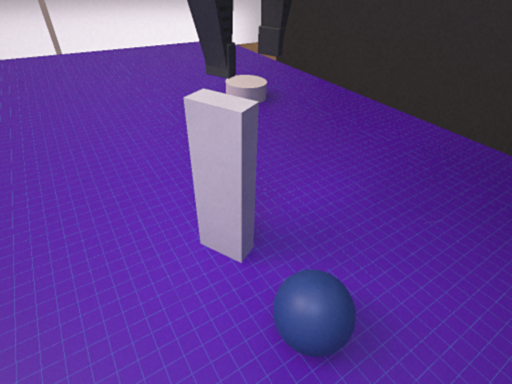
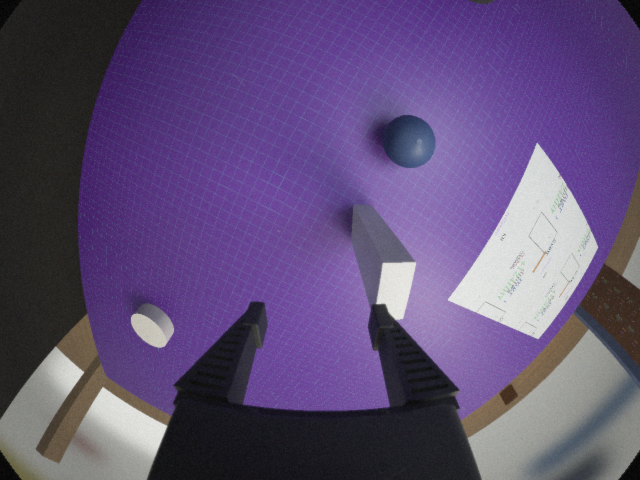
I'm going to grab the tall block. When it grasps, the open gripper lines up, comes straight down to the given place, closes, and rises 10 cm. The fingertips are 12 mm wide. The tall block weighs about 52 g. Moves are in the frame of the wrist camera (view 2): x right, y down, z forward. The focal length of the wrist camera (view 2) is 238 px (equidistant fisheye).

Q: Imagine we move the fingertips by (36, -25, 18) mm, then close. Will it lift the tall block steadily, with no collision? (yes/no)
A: yes

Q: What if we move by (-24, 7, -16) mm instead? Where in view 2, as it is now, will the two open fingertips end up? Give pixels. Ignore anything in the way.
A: (204, 335) and (315, 345)

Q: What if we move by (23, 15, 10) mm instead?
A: (316, 337) and (405, 334)
